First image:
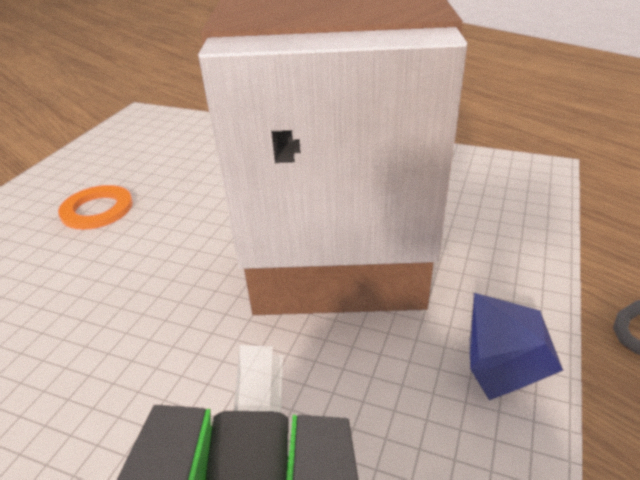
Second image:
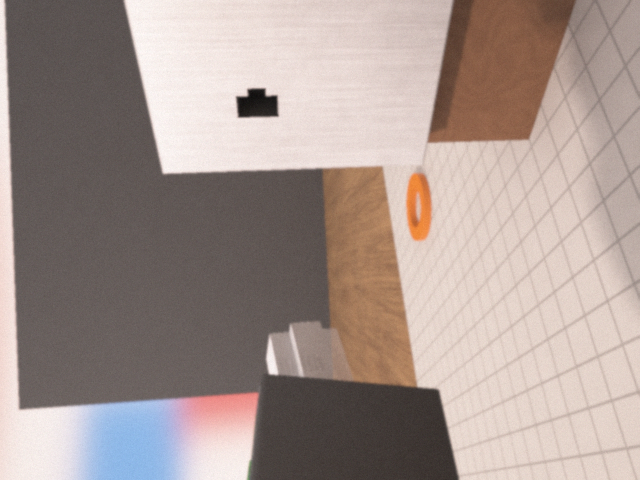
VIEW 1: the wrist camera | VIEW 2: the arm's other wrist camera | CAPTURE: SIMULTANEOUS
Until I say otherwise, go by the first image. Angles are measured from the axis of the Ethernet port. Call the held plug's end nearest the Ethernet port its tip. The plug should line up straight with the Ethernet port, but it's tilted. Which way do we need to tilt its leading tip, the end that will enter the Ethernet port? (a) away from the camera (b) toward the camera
a

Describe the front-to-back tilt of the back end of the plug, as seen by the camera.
Leaning away from the camera

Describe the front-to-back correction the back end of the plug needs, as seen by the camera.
Leaning toward the camera

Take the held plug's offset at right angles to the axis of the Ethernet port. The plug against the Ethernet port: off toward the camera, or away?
away

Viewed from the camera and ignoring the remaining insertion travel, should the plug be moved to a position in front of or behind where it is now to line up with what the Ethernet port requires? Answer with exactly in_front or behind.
in_front

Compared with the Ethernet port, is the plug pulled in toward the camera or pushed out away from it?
Pushed out

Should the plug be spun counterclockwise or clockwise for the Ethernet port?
Counterclockwise

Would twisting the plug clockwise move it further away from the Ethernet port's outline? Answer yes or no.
Yes

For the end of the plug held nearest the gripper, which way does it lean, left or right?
right

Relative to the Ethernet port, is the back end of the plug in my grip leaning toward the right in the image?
Yes
